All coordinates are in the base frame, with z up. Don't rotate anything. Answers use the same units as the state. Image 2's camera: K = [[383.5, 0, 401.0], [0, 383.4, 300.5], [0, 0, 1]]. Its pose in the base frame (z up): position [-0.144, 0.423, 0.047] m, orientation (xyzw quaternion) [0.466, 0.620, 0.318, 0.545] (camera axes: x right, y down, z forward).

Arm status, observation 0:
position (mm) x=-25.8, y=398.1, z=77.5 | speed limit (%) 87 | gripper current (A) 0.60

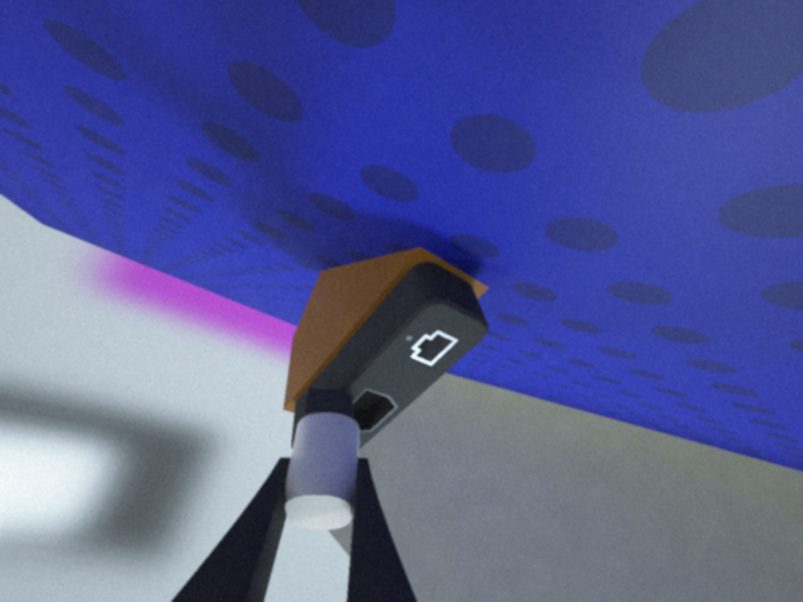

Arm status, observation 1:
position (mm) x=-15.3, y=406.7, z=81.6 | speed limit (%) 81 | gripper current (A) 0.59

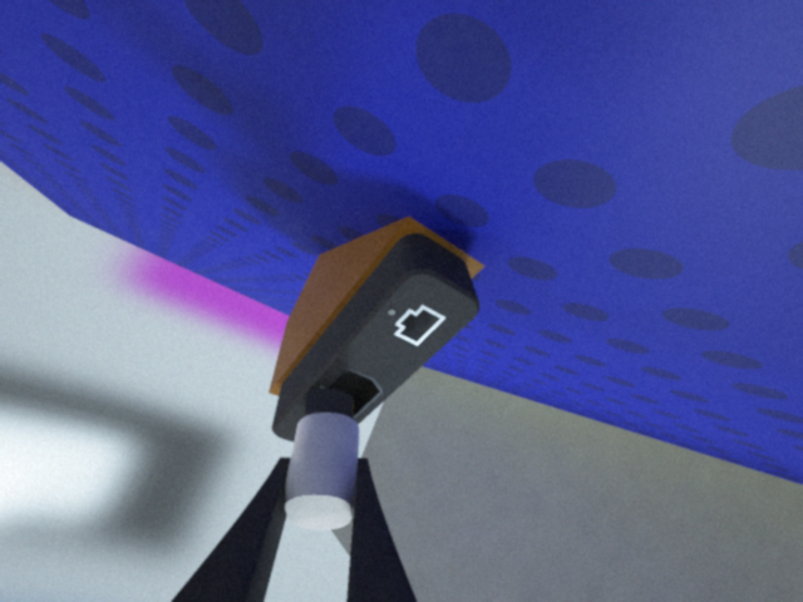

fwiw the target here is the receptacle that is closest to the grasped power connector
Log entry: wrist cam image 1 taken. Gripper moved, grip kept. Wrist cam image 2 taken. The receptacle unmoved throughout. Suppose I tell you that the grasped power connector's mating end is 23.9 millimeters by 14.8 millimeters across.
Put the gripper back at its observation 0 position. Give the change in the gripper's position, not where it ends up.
x=-10.5, y=-8.6, z=-4.1
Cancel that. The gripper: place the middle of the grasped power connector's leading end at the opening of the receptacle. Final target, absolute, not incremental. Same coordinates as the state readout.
x=-17.5, y=410.7, z=75.3
